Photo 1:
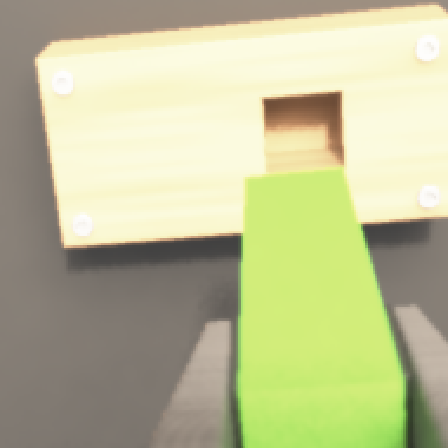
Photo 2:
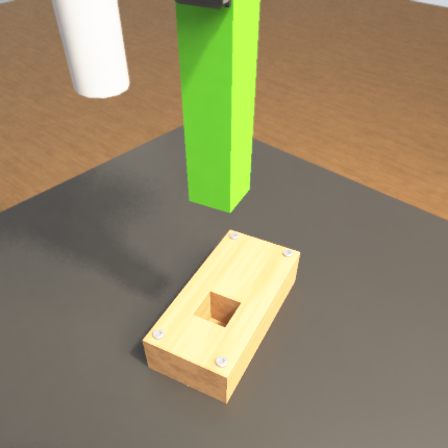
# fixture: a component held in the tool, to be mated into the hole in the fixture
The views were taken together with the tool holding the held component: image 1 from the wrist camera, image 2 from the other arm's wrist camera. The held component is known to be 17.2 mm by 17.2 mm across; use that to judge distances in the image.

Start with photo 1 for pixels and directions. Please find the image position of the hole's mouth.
(303, 134)
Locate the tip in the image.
(296, 219)
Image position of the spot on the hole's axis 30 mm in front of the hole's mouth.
(309, 169)
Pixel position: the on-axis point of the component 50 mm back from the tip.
(309, 327)
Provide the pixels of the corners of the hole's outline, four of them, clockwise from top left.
(261, 99), (341, 91), (344, 169), (267, 176)
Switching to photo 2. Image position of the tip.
(219, 194)
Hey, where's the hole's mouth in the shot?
(217, 307)
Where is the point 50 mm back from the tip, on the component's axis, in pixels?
(218, 50)
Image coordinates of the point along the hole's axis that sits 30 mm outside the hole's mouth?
(216, 263)
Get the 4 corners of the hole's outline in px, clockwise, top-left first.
(209, 290), (241, 302), (225, 326), (192, 313)
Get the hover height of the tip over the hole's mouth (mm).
62.7 mm
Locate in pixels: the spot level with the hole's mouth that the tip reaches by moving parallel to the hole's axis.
(220, 302)
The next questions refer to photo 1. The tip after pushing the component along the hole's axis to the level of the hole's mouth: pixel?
(287, 136)
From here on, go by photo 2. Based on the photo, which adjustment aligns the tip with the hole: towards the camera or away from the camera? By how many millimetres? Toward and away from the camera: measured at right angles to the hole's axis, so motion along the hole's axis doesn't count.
Towards, 3.4 mm
